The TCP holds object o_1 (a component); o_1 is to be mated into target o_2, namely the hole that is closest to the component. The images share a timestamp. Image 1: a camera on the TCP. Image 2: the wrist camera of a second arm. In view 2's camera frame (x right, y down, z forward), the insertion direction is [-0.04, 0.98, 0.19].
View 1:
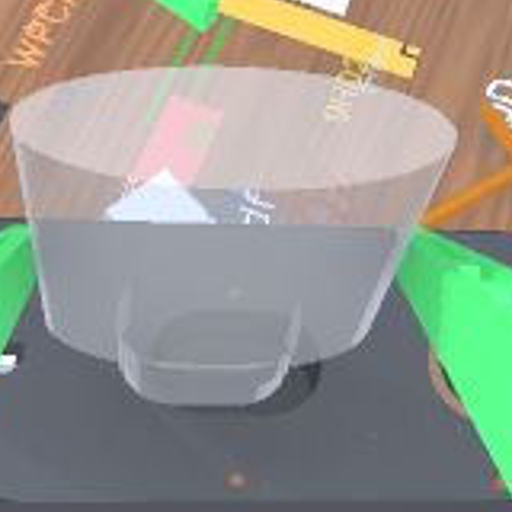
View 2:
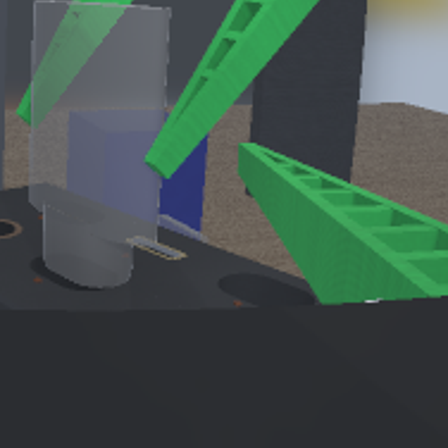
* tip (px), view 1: x=203, y=356
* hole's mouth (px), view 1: x=235, y=361
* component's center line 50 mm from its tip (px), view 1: x=225, y=202
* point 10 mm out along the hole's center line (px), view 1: x=240, y=337
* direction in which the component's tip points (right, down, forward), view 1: [-0.08, 0.48, 0.87]
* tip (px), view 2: x=86, y=269
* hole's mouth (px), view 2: x=73, y=271
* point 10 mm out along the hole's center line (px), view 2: x=74, y=235
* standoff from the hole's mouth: 2.3 mm
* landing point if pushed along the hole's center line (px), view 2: x=85, y=277
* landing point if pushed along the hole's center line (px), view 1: x=203, y=361
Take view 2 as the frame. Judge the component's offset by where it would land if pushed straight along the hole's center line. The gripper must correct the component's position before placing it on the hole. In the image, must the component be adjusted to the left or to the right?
To the left
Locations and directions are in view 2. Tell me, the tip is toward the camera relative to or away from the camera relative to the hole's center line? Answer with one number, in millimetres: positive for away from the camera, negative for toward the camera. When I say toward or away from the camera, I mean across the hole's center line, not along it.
-3.9
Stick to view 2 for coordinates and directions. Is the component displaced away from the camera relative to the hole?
No
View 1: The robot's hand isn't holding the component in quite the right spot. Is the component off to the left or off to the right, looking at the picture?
It's off to the left.
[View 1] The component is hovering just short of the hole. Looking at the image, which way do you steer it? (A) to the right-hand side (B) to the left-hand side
A
